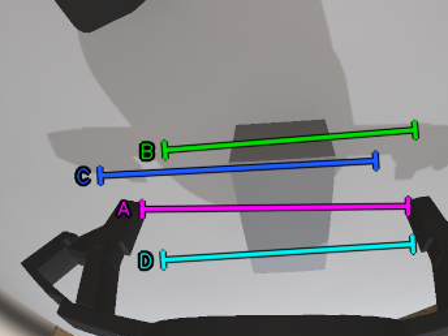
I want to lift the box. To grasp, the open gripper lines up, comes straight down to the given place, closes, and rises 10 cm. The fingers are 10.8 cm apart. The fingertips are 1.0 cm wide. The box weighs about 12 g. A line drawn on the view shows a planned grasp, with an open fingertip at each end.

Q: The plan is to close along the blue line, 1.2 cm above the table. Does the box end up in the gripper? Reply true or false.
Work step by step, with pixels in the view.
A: Open fingertips: (100, 175) and (375, 160)
Way in: clear.
The fingers overlap it by 1.0 cm from their tips.
Width at the pads: 3.5 cm
Once gripped, the pads press on it about 15° from head-on.
Weight: about 12 g
Center of mass: (285, 207), 2.1 cm horizontally from the middle of where it's gripped
The pads can hold that.
Answer: true
